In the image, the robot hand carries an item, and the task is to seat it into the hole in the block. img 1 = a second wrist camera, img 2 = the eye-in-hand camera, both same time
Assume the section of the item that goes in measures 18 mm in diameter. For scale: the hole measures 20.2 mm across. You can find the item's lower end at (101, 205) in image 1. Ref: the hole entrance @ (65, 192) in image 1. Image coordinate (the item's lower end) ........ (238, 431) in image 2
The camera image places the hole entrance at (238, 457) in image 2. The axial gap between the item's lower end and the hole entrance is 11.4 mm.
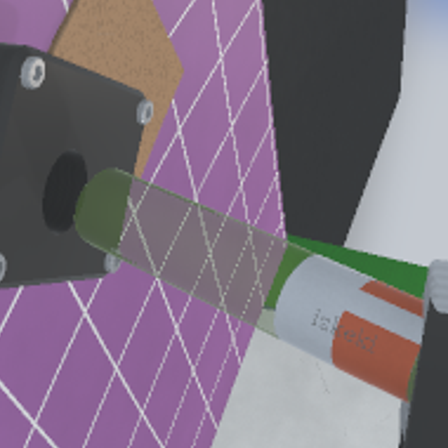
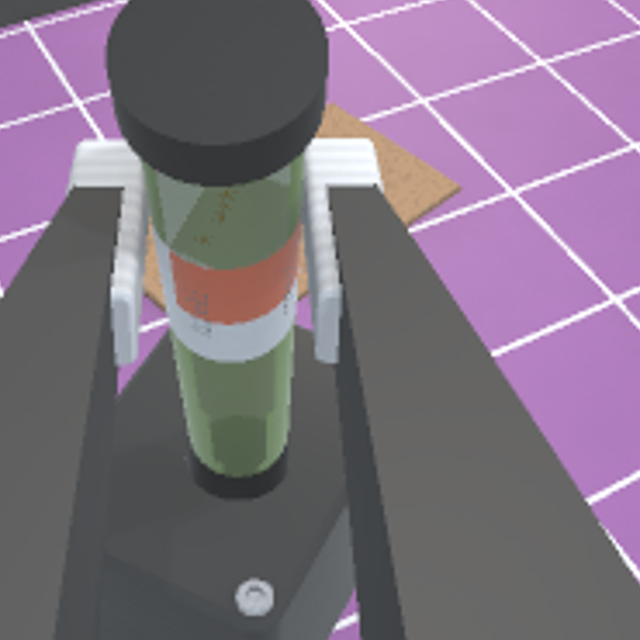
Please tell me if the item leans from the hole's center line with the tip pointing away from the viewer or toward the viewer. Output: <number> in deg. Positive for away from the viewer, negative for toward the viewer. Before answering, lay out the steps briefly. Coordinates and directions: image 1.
If it were straight, the item would be seen about 63° from end-on
It's seen about 47° from end-on
Its tail end leans 63 - 47 = 16° toward the viewer, so its tip points away from the viewer
=> 16

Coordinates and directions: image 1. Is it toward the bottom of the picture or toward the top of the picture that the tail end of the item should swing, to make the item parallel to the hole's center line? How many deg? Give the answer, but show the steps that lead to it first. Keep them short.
Tip at (101, 205)
50 mm back along its center line: (269, 283)
If it were straight, that would be at (307, 250)
The difference has a component of 38.4 px toward the bottom of the picture
At about 4.88 px/mm, that's 38.4 / 4.88 = 7.9 mm
Its tail end leans asin(7.9 / 50) = 9° that way, so its tip points toward the top of the picture
=> 9 deg up
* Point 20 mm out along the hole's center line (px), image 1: (139, 207)
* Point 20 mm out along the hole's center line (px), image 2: (237, 391)
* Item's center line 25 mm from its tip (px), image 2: (235, 384)
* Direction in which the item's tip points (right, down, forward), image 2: [0.01, 0.46, 0.89]
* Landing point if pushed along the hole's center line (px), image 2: (239, 467)
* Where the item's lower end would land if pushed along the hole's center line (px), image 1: (60, 196)

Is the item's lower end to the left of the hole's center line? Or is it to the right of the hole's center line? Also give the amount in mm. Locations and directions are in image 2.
0.1 mm right
